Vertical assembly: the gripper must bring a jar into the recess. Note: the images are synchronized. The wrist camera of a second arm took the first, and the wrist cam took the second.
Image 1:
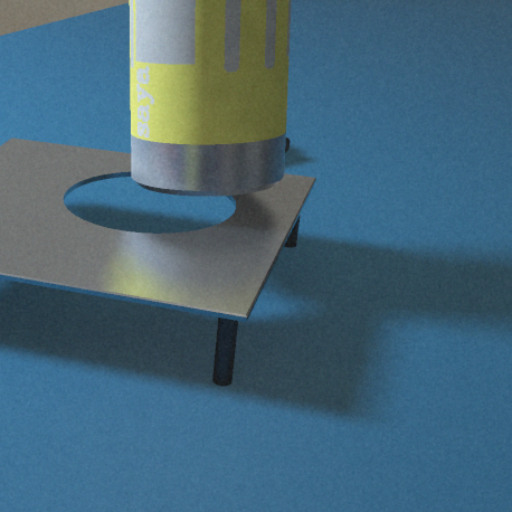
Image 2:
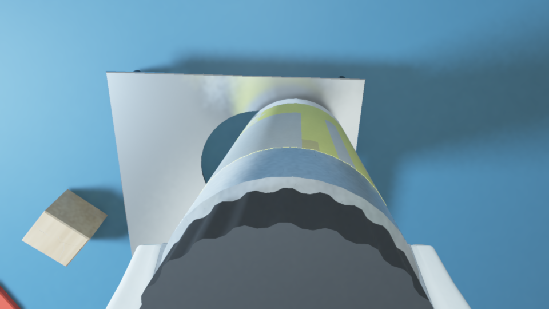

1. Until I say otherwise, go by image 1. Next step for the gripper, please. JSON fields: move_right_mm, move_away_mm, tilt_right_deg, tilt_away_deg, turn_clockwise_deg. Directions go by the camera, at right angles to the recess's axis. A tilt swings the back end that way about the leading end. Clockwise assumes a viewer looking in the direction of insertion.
{"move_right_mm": -17.2, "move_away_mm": -5.9, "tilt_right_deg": 4, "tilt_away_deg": -8, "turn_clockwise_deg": 0}
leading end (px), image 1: [206, 181]
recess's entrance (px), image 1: [149, 200]
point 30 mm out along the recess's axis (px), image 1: [154, 103]
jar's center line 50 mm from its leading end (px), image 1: [209, 11]
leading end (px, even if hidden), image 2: [293, 151]
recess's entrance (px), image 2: [258, 166]
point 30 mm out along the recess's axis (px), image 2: [257, 198]
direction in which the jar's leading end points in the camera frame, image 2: [0.06, -0.27, 0.96]
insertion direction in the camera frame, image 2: [-0.03, -0.38, 0.92]
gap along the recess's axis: 5 mm
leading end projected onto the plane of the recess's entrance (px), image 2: [292, 147]
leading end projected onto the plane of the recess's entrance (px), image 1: [205, 196]
